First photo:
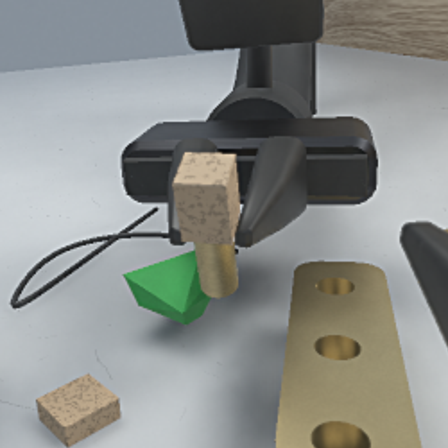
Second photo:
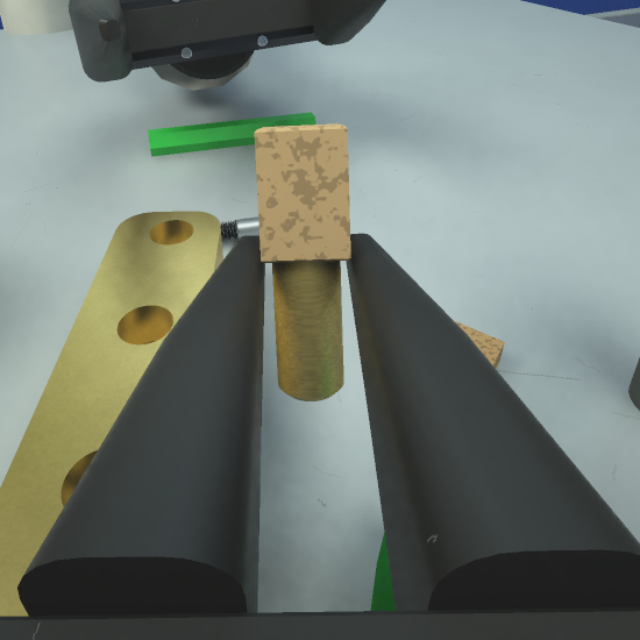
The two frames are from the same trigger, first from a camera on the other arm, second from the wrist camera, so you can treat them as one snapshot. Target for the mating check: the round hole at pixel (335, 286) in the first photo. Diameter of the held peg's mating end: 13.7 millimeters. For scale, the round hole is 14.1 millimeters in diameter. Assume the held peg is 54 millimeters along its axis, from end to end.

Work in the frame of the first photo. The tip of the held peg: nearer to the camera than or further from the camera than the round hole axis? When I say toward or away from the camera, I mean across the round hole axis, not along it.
Nearer
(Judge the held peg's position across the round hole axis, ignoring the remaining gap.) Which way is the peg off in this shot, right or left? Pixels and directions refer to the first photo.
It's off to the left.
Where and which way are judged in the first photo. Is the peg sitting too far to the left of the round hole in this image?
Yes
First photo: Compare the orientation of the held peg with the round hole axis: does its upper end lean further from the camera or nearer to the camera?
Nearer
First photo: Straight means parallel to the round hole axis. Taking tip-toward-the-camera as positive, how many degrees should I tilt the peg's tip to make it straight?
22 degrees
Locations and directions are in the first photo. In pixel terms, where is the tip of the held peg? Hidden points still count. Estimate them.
(219, 286)
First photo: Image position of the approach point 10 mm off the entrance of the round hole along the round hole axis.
(335, 261)
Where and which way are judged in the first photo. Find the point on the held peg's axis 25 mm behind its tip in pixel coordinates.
(213, 236)
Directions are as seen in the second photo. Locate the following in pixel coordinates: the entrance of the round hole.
(100, 481)
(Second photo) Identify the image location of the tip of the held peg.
(311, 387)
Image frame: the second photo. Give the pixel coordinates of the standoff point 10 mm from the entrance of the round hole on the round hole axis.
(90, 448)
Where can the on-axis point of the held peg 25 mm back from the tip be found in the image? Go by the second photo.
(306, 271)
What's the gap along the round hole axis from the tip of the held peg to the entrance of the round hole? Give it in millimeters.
5.9 mm
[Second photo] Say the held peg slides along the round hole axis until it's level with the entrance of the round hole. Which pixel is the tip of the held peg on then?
(310, 406)
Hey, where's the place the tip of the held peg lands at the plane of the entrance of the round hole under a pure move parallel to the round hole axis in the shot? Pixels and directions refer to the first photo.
(220, 300)
